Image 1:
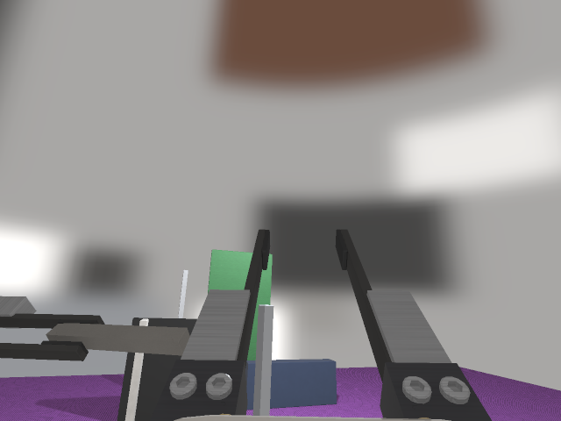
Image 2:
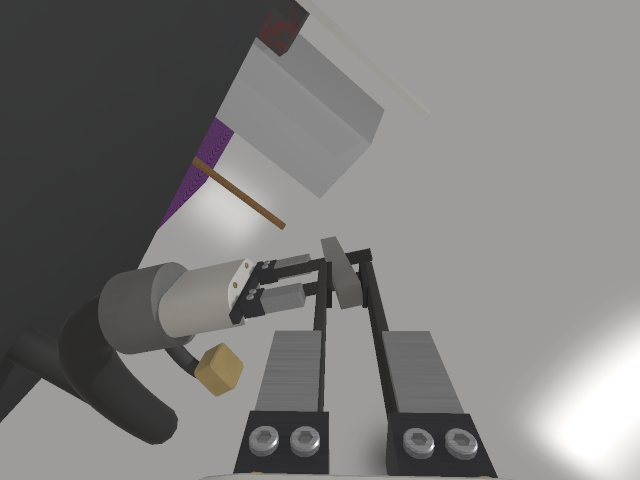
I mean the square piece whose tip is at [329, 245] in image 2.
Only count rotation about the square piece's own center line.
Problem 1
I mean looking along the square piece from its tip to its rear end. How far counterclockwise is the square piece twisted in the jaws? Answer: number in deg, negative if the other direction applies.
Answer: -11
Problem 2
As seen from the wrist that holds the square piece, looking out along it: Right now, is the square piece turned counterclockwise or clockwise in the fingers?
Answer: counterclockwise
